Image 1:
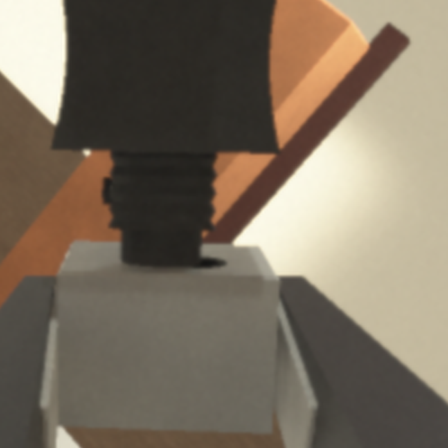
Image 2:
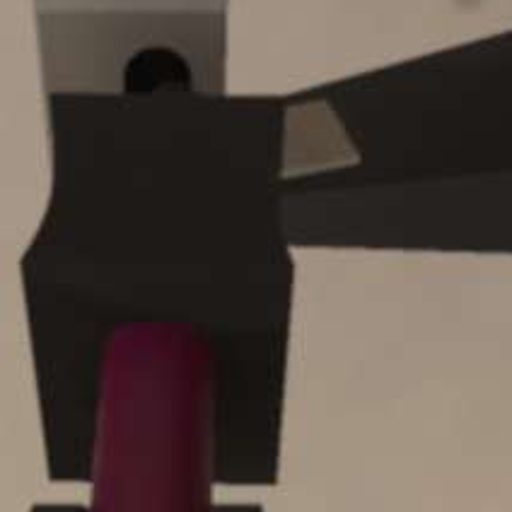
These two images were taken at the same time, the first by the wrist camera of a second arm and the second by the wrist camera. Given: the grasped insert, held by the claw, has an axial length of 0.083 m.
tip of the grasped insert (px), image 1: (160, 262)
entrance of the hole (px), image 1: (178, 261)
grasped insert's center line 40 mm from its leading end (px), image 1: (167, 16)
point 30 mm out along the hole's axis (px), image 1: (184, 82)
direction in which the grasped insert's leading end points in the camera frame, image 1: [-0.01, 0.99, 0.17]
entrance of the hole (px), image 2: (158, 102)
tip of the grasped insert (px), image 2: (174, 123)
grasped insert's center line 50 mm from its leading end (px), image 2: (160, 388)
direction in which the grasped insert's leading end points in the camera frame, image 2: [0.02, -0.76, 0.65]
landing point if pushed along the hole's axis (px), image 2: (174, 122)
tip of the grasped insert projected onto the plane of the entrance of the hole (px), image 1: (160, 264)
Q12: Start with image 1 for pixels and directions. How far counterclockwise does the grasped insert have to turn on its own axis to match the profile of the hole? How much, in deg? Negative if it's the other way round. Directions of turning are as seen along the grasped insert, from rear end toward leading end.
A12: 0
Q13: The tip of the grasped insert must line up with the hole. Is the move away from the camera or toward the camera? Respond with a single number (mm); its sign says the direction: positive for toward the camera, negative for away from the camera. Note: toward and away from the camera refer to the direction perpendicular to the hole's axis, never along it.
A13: -2.2
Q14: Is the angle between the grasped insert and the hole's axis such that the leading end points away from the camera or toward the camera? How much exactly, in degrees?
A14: toward, 1°
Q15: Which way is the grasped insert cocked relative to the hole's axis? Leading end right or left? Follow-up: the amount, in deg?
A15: 0°
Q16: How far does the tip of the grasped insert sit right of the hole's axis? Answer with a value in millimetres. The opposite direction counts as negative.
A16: -3.0
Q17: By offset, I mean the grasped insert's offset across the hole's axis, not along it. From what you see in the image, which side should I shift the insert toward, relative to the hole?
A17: The right
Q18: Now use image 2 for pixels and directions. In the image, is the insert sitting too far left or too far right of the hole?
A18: Right
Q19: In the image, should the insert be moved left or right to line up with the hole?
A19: Left
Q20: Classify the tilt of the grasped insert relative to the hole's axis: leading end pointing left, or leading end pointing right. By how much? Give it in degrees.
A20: right, 1°
